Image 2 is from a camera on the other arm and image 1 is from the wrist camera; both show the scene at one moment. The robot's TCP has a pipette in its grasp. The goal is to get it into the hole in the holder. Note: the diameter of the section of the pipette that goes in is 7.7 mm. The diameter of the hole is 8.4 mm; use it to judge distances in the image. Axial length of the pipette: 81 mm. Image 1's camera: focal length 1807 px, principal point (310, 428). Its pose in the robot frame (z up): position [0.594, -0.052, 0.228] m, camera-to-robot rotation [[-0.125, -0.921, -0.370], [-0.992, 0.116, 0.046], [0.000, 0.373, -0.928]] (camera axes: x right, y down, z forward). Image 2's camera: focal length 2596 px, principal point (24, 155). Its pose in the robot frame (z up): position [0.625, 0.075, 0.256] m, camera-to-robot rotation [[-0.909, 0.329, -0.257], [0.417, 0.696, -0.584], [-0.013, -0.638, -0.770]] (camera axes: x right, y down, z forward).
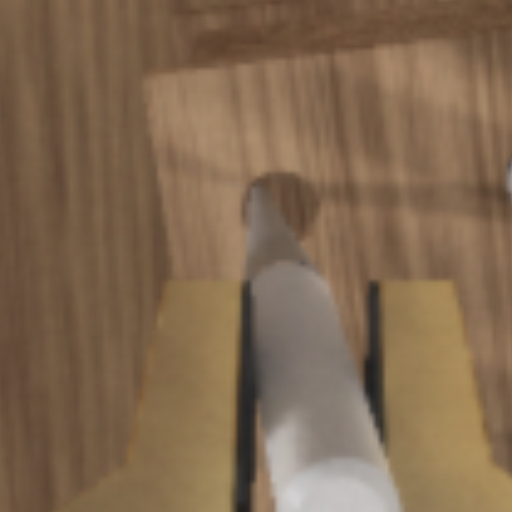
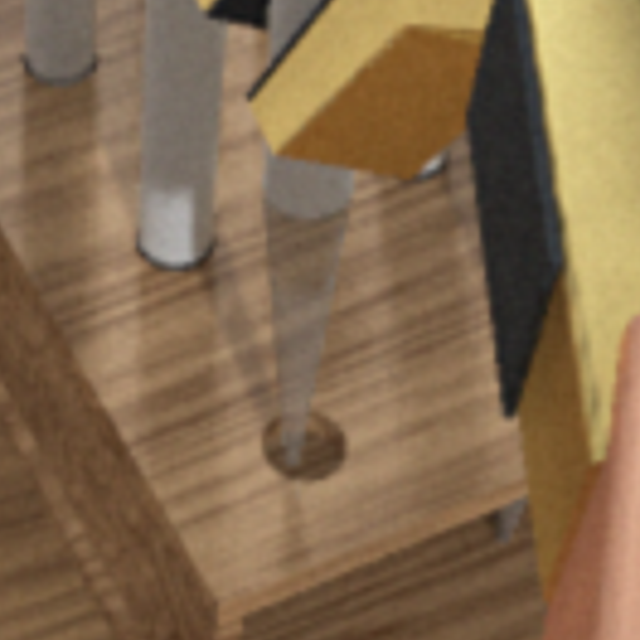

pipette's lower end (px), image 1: (257, 192)
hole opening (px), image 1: (280, 209)
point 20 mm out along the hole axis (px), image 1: (277, 264)
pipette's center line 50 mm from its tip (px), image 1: (299, 354)
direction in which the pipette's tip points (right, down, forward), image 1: [-0.09, -0.38, 0.92]
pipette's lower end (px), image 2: (291, 458)
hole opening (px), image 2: (304, 445)
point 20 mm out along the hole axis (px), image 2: (319, 325)
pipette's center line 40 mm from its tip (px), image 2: (308, 169)
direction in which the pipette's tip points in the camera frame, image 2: [0.04, 0.70, 0.71]
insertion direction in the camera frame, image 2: [0.01, 0.64, 0.77]
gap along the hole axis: 0.002 m
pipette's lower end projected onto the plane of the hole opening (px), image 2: (289, 470)
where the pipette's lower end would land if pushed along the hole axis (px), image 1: (258, 187)
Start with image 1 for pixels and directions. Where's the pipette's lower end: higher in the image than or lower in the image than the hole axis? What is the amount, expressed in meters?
higher, 0.002 m
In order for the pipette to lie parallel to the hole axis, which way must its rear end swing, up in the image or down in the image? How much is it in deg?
0°
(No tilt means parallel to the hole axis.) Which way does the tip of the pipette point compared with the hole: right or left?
Left
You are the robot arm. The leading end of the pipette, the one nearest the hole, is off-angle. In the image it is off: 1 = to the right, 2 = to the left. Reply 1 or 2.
2
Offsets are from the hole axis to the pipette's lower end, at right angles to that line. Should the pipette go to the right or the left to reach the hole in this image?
The right
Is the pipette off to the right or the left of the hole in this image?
The left
